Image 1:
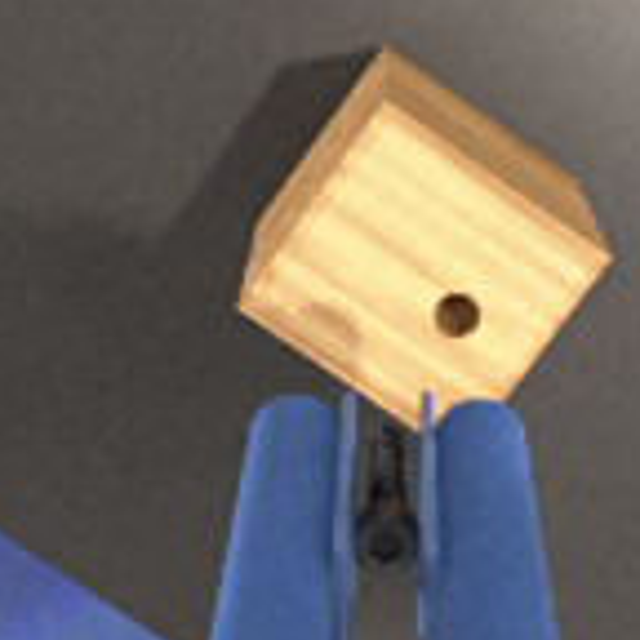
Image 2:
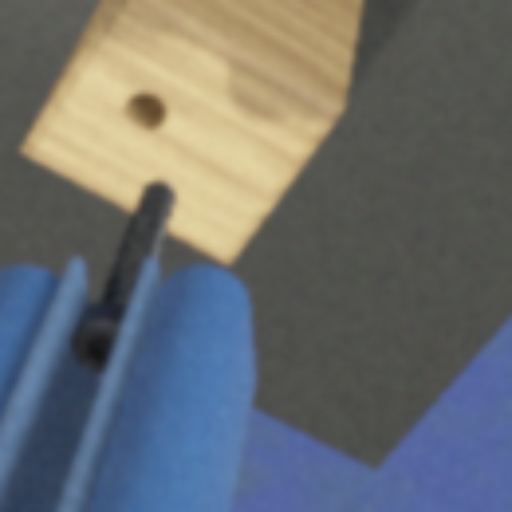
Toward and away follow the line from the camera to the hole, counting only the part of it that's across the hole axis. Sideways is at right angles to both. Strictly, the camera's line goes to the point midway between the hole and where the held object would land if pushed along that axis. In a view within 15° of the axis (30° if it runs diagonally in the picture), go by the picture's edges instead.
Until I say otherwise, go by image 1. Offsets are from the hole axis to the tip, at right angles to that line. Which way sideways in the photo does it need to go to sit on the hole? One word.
right
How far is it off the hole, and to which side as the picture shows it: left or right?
6.3 mm to the left
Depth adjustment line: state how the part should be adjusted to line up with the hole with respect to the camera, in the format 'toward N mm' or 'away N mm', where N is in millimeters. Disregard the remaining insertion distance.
toward 3.9 mm
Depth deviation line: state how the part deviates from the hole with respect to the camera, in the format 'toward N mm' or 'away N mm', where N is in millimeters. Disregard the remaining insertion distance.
away 3.9 mm
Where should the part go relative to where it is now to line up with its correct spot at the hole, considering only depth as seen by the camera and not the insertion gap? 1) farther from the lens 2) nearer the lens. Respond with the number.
2
